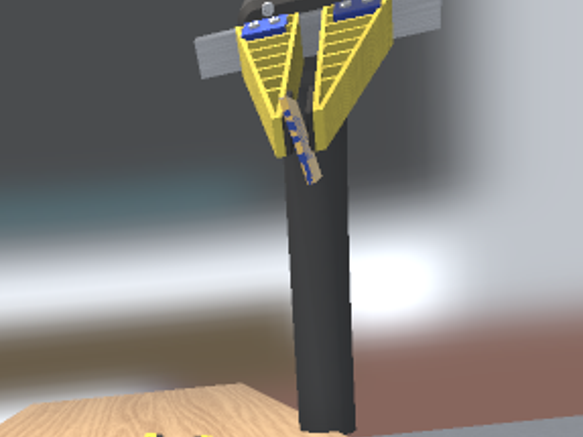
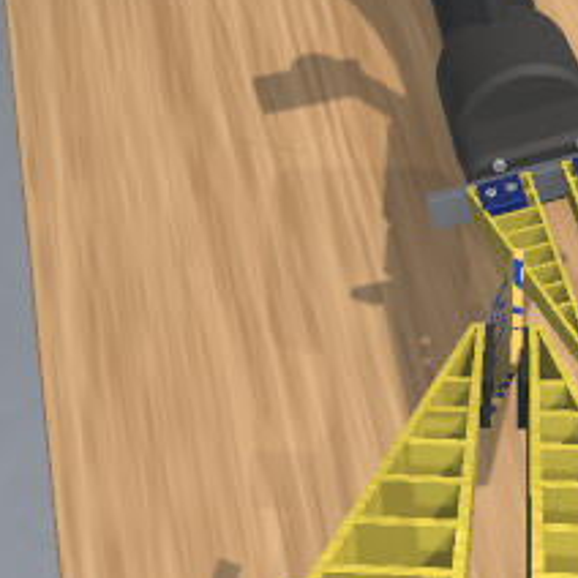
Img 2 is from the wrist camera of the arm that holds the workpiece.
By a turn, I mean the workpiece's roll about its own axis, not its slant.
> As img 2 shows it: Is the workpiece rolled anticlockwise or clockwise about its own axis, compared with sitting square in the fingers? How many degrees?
clockwise, 15°
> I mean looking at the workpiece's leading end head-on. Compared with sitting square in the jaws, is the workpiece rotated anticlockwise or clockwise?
anticlockwise
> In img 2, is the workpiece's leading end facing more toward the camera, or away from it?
away
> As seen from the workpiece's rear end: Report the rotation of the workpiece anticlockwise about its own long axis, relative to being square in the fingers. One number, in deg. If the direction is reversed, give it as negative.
-15
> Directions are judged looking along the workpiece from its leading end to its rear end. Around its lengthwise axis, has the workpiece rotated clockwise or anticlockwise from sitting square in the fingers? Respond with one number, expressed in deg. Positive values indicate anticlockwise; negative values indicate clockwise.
15
